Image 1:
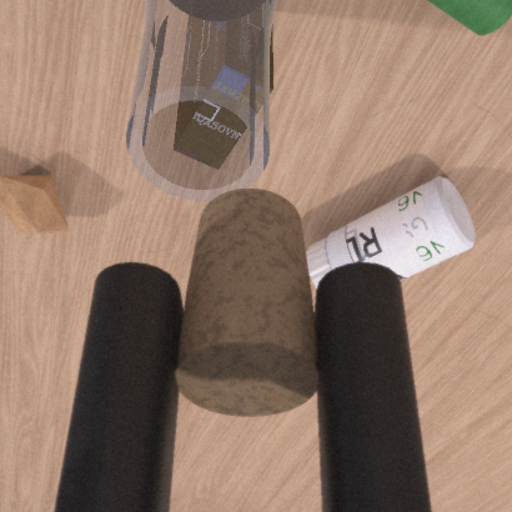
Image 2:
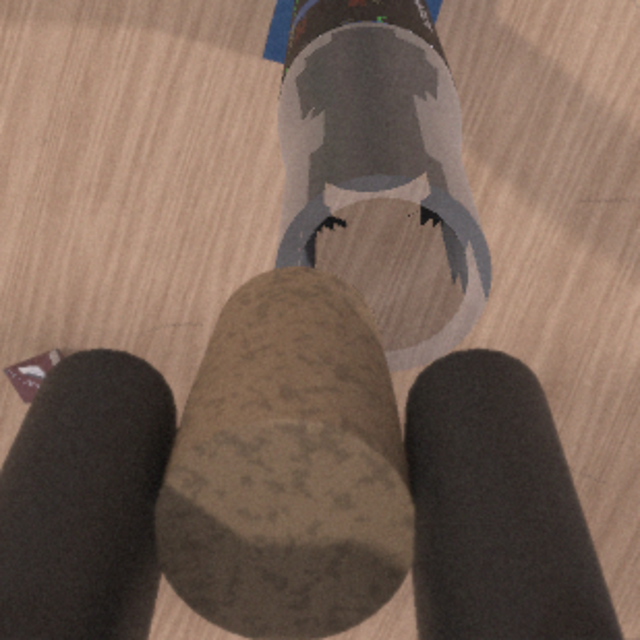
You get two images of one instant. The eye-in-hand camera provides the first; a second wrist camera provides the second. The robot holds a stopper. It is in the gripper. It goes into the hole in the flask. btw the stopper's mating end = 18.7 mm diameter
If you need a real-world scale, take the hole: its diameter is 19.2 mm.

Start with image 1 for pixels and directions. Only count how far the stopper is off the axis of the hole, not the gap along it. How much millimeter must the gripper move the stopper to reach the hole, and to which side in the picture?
9.3 mm to the left
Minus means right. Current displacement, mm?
-9.3 mm
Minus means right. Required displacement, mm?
9.3 mm
